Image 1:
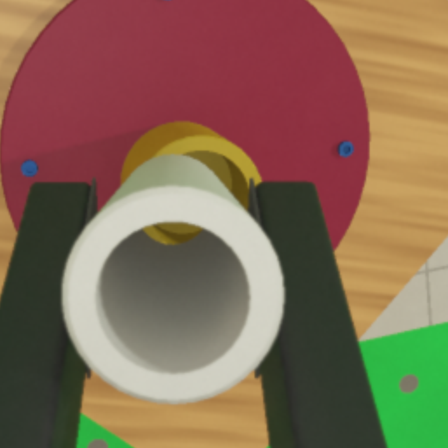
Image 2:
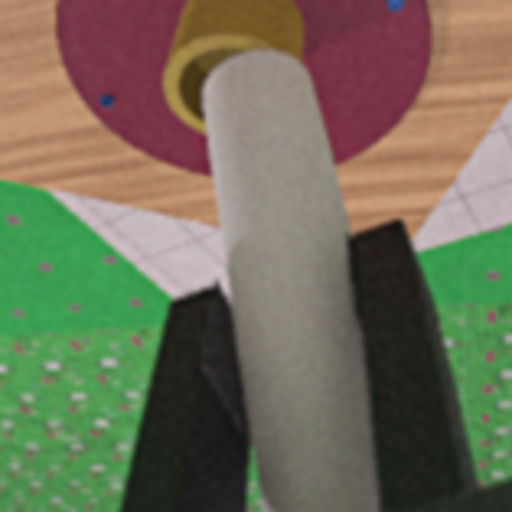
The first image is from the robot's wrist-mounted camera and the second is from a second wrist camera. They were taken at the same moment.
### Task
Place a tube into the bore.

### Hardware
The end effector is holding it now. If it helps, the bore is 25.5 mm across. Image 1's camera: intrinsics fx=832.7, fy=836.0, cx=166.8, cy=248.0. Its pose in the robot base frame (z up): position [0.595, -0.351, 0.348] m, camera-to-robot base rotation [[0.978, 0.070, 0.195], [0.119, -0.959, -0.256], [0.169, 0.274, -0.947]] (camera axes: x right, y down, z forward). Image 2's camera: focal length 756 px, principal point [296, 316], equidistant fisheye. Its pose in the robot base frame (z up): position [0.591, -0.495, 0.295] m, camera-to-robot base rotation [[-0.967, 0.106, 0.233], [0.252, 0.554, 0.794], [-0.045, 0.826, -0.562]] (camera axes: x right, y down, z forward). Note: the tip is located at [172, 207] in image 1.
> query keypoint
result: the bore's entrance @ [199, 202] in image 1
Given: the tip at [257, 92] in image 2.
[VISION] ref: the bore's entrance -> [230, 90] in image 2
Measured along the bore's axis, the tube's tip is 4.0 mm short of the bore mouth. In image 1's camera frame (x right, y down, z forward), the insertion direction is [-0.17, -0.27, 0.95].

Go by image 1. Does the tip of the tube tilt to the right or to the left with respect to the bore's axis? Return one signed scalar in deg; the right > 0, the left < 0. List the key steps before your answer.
Tip at [172, 207]
50 mm back along its center line: [172, 235]
If it were straight, that would be at [221, 271]
The difference has a component of 47.7 px to the left
At about 5.48 px/mm, that's 47.7 / 5.48 = 8.7 mm
Its tail end leans asin(8.7 / 50) = 10° that way, so its tip points to the right
Answer: 10
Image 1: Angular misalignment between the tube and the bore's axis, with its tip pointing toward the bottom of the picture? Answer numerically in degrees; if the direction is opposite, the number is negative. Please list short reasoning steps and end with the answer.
Tip at [172, 207]
50 mm back along its center line: [172, 235]
If it were straight, that would be at [221, 271]
The difference has a component of 36.3 px toward the top of the picture
At about 5.38 px/mm, that's 36.3 / 5.38 = 6.7 mm
Its tail end leans asin(6.7 / 50) = 8° that way, so its tip points toward the bottom of the picture
Answer: 8
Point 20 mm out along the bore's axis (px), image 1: [218, 222]
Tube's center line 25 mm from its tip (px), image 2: [273, 171]
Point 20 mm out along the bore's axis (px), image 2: [221, 147]
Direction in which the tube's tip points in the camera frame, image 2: [-0.17, -0.85, 0.50]
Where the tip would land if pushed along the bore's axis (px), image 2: [258, 81]
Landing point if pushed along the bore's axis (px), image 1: [169, 203]
